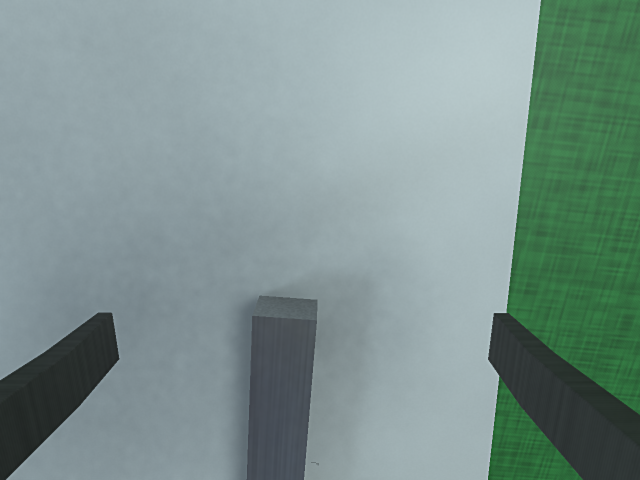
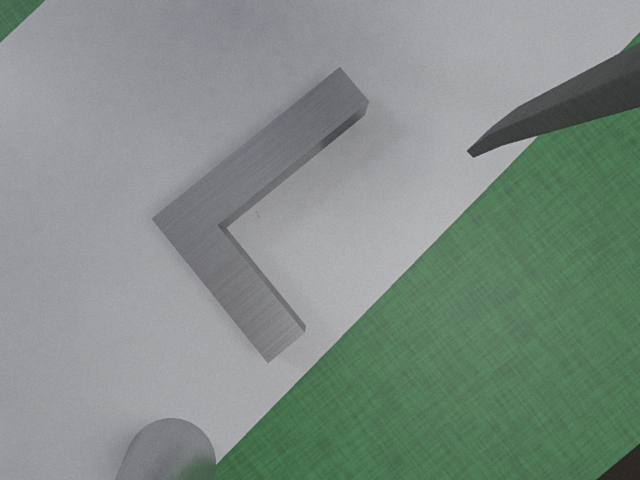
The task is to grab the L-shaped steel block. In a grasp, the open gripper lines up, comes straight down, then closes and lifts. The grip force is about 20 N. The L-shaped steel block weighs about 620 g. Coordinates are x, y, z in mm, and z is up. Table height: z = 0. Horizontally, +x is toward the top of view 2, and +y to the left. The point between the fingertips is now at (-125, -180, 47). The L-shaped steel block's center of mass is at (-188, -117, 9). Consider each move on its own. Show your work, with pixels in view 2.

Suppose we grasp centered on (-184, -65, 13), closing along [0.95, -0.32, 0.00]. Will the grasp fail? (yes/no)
Open fingertips: (118, 300) and (189, 103)
Their height above the table: 13 mm
Way in: clear.
The fingers overlap it by 5 mm from their tips.
They meet a corner or a slope.
That's too steep for friction to hold.
Answer: yes

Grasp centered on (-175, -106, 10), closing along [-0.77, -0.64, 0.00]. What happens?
Open fingertips: (170, 106) and (300, 262)
Their height above the table: 10 mm
Way in: clear.
The fingers overlap it by 8 mm from their tips.
Width at the pads: 23 mm
Once gripped, the pads press on it head-on.
Weight: about 620 g
Center of mass: (257, 209), 16 mm horizontally from the middle of where it's gripped
The pads can hold that.
Answer: It's held firmly, and lifts cleanly.
